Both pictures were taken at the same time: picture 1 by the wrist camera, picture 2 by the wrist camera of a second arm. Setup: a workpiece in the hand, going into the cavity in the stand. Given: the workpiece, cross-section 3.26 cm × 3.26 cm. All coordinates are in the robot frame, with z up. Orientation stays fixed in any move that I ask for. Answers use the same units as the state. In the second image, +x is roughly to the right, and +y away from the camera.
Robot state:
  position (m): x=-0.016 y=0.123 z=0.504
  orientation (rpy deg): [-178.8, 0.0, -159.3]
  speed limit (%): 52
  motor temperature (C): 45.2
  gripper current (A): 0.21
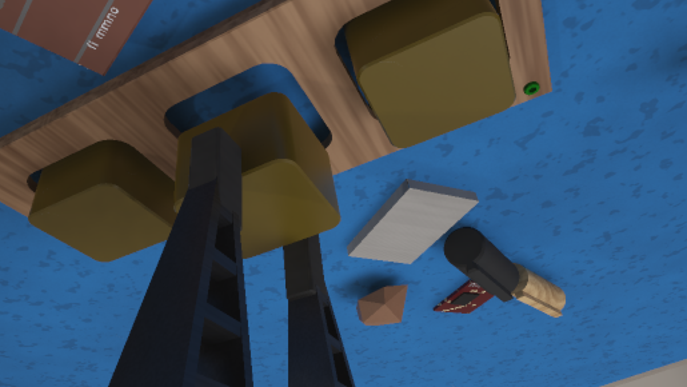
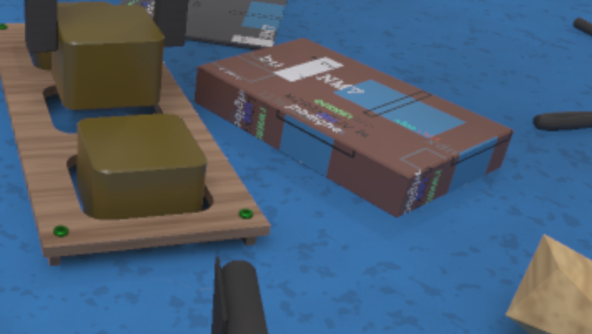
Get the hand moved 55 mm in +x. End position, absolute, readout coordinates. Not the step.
x=0.039 y=0.123 z=0.504

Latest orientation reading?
[-178.8, 0.0, -159.3]
